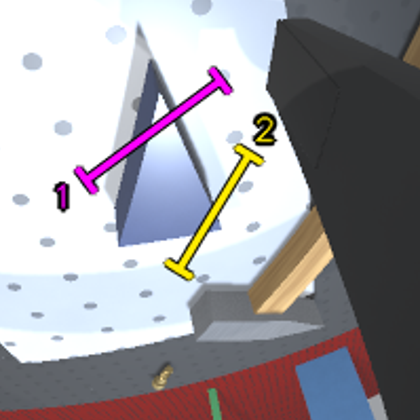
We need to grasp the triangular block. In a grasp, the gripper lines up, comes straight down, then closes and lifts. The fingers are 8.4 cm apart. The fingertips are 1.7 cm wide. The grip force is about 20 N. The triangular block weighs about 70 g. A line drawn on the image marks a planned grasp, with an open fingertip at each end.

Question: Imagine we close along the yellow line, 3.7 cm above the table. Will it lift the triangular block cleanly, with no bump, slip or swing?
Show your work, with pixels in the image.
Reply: Open fingertips: (179, 269) and (249, 154)
Way in: clear.
Between the pads: nothing. They close 0.7 cm short of it.
Answer: No
